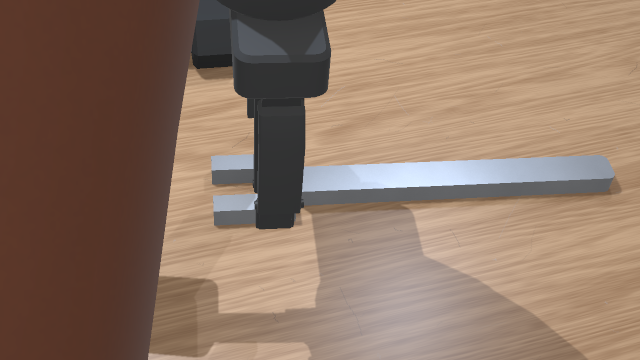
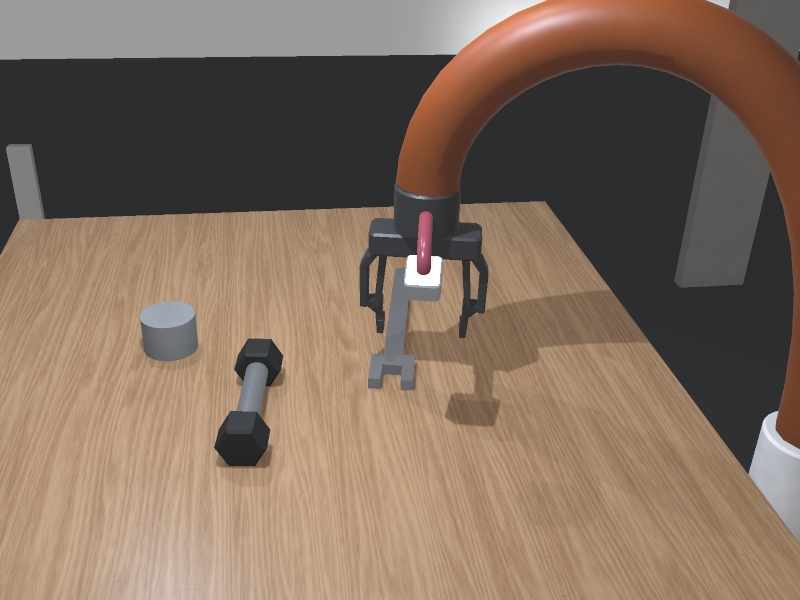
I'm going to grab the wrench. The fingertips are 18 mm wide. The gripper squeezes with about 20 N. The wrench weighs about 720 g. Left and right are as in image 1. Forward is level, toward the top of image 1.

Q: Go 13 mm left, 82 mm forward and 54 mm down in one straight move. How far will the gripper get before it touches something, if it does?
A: About 83 mm
